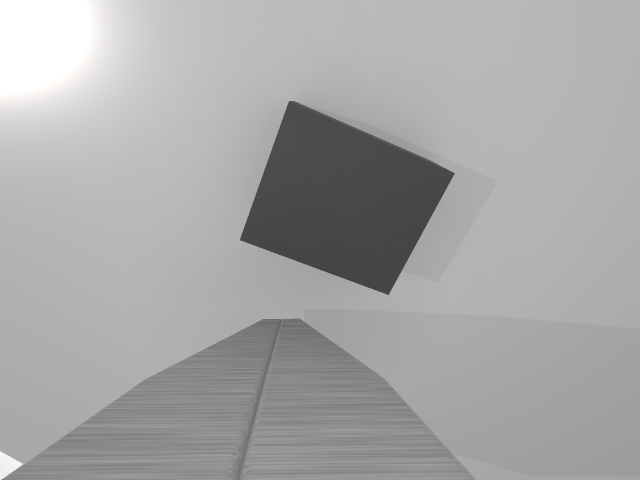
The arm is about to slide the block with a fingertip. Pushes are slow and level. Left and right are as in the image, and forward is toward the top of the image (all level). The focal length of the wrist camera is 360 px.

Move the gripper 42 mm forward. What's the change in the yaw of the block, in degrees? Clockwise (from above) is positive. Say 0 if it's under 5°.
42
